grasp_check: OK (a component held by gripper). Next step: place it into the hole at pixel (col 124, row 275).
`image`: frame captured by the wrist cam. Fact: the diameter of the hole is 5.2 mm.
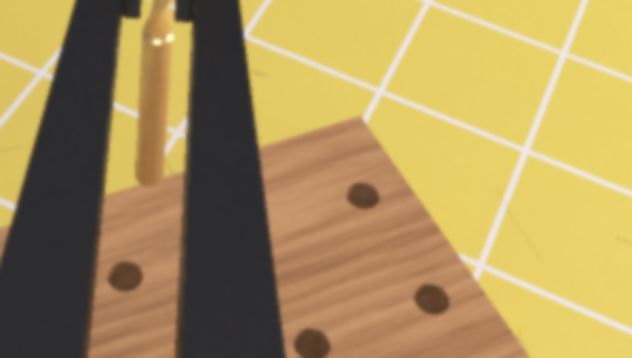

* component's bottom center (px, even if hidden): (149, 176)
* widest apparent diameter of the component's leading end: 23 px
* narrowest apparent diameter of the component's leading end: 19 px
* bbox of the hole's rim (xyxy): [106, 260, 142, 290]
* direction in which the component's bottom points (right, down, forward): [-0.06, 0.75, 0.66]
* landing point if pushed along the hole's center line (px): (143, 234)
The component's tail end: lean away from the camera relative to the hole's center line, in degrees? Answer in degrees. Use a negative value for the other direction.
-1
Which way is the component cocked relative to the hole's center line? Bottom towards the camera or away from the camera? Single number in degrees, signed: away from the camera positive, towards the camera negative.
+1
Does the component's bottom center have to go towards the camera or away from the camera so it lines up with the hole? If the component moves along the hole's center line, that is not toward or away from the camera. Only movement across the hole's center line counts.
towards
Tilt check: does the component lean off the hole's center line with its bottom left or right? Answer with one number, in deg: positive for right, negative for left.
+1
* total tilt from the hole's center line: 2°
